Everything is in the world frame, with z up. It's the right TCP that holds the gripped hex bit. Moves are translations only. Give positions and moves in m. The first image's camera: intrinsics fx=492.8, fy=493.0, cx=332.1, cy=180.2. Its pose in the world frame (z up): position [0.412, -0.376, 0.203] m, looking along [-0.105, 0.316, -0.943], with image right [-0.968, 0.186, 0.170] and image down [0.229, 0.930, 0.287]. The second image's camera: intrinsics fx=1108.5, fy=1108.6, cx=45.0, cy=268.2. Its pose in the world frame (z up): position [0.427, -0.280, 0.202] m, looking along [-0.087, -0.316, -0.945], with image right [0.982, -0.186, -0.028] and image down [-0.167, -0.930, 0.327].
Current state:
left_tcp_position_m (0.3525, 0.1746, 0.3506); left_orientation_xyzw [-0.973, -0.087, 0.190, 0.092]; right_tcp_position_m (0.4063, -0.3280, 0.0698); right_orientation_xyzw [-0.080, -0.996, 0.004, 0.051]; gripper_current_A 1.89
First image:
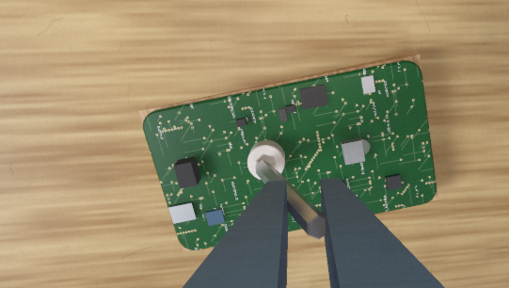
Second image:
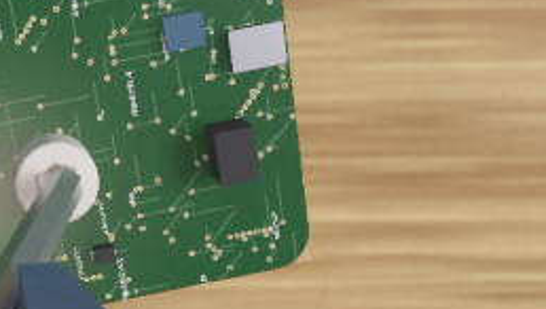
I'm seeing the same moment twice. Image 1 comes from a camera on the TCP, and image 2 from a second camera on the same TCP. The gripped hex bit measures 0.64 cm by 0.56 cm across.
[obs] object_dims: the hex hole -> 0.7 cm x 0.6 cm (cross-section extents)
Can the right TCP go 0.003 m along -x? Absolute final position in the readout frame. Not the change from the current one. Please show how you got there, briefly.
Now at (0.4063, -0.3280, 0.0698)
Move by (-0.0030, 0.0000, 0.0000)
x: 0.4063 - 0.0030 = 0.4033
y: -0.3280 + 0.0000 = -0.3280
z: 0.0698 + 0.0000 = 0.0698
=> (0.4033, -0.3280, 0.0698)
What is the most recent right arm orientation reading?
[-0.080, -0.996, 0.004, 0.051]
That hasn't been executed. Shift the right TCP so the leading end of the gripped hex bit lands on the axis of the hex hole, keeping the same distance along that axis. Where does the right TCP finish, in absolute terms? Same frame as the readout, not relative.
(0.4051, -0.3286, 0.0699)
